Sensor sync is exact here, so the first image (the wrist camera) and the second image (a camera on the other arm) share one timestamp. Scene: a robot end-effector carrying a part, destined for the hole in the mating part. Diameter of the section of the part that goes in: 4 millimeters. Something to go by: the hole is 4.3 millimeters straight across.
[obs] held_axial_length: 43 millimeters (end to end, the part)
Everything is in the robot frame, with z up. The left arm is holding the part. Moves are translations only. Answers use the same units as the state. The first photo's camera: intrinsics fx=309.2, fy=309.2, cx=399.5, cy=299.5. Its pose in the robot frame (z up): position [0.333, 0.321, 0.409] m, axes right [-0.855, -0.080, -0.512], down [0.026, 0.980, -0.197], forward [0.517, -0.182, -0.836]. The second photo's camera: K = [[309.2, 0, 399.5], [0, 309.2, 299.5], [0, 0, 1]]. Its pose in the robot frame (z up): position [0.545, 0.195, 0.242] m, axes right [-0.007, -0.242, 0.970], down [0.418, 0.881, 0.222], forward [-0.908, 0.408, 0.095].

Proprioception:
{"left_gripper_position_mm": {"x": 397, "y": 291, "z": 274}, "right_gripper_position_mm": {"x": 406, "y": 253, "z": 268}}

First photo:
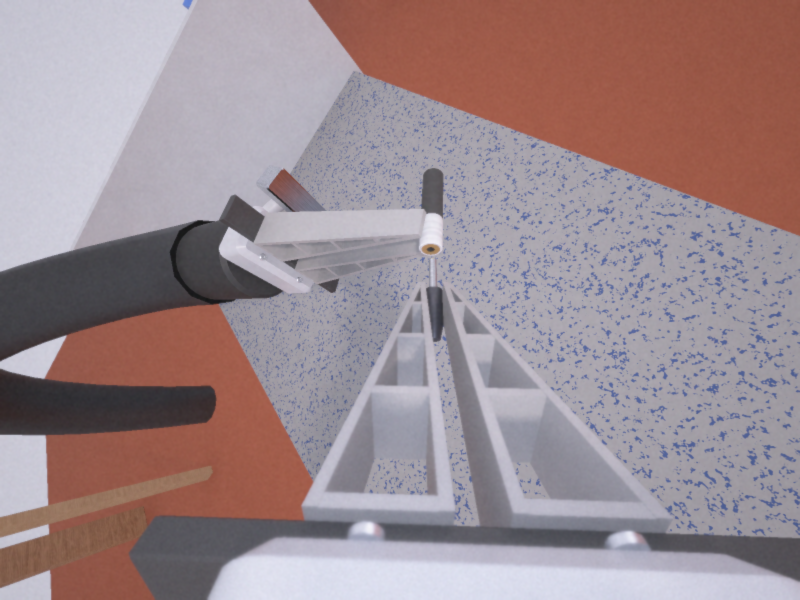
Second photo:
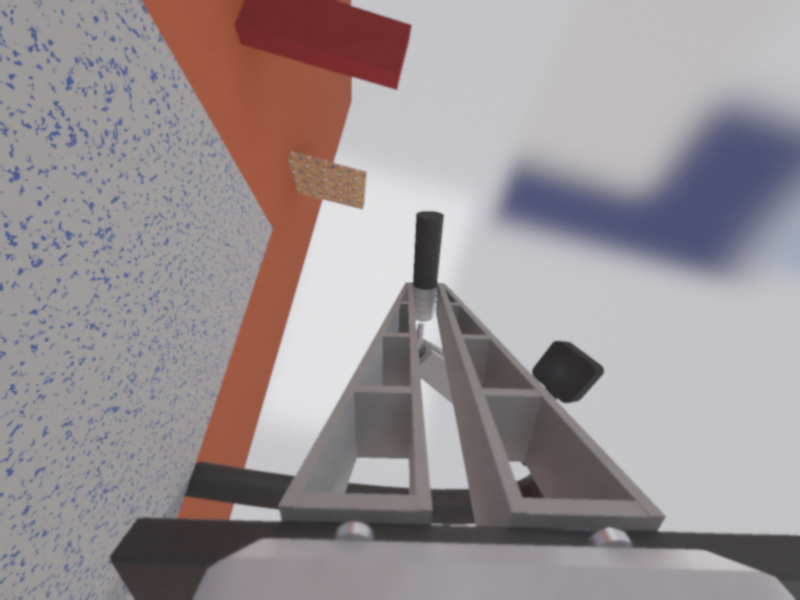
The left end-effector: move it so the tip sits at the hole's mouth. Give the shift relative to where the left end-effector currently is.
{"x": 2, "y": -6, "z": -1}
